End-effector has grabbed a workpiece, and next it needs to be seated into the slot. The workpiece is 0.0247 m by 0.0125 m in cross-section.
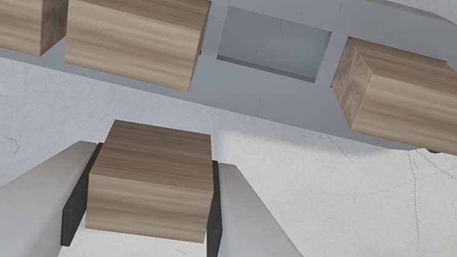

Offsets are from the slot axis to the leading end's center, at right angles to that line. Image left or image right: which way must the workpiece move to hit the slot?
Image right
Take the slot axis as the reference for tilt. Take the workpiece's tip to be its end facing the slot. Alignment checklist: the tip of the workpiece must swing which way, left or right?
right
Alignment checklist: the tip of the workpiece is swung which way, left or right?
left
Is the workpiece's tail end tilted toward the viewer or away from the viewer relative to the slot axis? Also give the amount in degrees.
toward, 6 deg
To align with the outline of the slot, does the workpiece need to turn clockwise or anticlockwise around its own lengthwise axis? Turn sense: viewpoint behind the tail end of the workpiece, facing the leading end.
clockwise
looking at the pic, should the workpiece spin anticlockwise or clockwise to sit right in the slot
clockwise
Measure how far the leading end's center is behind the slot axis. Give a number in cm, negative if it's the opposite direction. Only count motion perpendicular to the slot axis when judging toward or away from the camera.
3.08
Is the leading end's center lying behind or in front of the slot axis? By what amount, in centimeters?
behind, 3.08 cm
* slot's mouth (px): (273, 45)
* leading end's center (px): (160, 148)
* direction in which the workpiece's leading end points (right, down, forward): [-0.06, -0.43, 0.90]
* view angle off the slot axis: 16 deg
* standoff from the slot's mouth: 0.41 cm
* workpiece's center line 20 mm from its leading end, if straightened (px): (146, 188)
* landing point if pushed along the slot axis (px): (162, 142)
